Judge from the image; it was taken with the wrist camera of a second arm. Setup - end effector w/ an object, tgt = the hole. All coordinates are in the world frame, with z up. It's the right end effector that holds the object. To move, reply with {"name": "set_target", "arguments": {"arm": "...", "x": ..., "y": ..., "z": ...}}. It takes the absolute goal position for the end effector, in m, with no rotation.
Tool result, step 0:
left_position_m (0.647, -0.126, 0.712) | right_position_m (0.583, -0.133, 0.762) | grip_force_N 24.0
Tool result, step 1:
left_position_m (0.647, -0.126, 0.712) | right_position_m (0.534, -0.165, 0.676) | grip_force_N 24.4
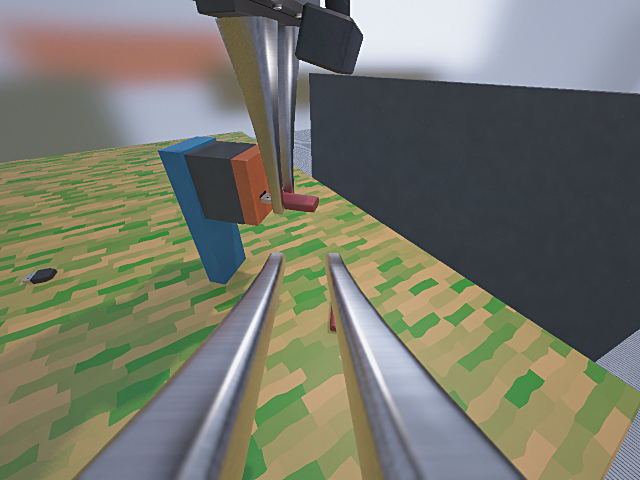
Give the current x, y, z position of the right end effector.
(0.534, -0.165, 0.676)
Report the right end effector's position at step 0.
(0.583, -0.133, 0.762)
